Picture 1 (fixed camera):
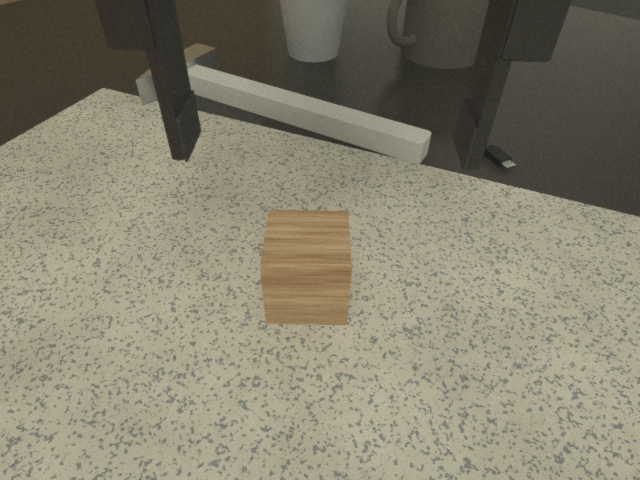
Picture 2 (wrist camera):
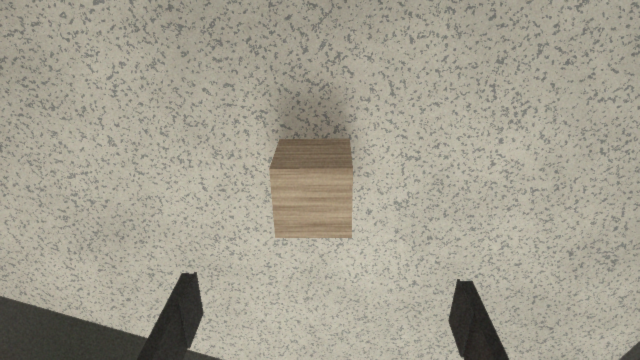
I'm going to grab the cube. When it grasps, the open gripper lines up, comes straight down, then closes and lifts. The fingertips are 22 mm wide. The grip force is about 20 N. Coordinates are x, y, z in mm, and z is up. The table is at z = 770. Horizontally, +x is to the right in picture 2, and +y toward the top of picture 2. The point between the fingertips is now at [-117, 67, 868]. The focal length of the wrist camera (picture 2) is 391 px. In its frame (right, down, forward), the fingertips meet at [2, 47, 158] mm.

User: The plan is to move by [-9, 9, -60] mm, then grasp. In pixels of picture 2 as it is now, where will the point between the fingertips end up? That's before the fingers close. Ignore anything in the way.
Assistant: [309, 202]

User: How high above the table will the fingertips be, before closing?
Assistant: 38 mm

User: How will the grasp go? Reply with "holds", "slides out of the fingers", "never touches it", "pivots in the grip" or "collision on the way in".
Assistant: holds
